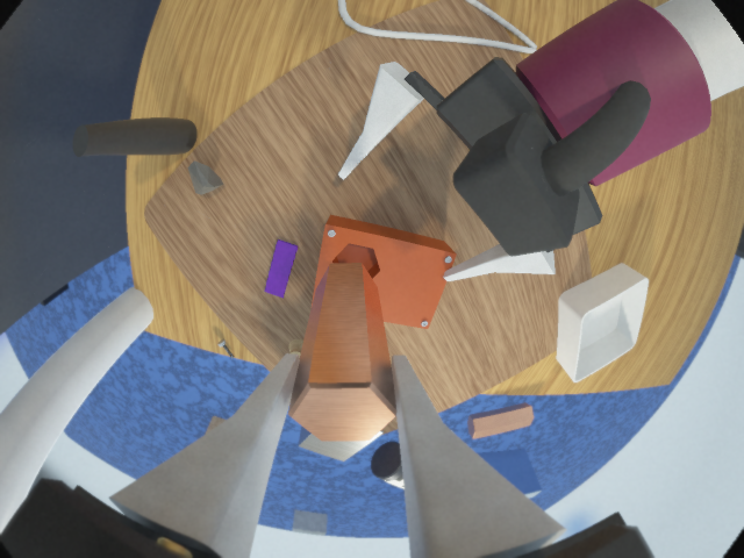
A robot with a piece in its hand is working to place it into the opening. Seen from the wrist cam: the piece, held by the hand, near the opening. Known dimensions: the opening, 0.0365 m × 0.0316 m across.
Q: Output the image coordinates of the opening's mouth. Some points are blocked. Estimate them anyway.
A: (356, 265)

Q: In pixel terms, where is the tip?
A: (346, 287)

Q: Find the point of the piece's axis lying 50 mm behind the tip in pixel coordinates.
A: (344, 338)

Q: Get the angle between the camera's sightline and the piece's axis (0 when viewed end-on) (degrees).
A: 27 degrees

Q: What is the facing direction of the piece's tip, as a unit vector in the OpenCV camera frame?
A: [-0.05, -0.44, 0.90]

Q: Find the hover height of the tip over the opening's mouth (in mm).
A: 42 mm

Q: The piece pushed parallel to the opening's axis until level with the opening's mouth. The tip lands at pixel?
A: (349, 261)

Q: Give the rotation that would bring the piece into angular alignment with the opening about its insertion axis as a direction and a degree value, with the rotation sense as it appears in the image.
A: clockwise 13 deg

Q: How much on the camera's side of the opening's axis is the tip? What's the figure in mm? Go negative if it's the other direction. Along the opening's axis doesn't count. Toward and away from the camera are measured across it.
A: 3

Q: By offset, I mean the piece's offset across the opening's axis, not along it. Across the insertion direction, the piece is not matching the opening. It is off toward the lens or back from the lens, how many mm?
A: Toward the lens, 3 mm.

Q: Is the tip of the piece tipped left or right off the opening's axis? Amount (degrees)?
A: Left, 1 degree

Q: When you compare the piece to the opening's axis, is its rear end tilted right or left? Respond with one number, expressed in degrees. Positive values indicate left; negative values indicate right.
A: -1

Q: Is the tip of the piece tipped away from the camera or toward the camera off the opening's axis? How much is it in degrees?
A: 0 degrees
